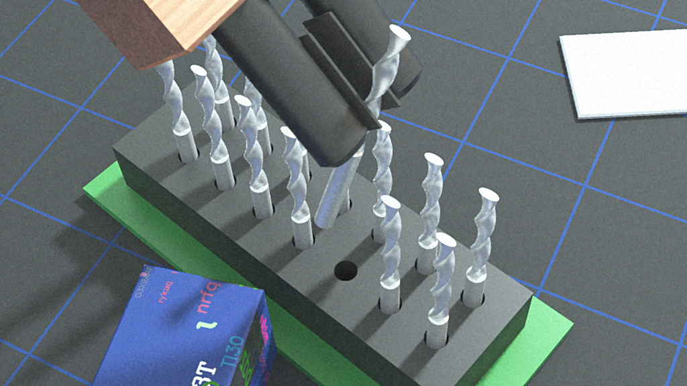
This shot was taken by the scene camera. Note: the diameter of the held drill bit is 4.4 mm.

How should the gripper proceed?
Swing the held drill bit's upper end 17° left and 3° to the near side, pivoting on its leading end. Shift the held drill bit 4.2 mm right. Then guide it straight in.
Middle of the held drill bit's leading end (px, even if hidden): (323, 221)
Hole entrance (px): (345, 270)
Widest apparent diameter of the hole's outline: 24 px
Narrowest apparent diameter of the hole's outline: 21 px
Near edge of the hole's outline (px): (346, 281)
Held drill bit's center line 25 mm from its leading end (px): (353, 146)
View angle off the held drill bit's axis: 40°
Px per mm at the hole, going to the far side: 3.6
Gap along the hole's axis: 21.9 mm
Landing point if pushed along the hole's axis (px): (328, 272)
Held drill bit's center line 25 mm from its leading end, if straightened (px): (316, 151)
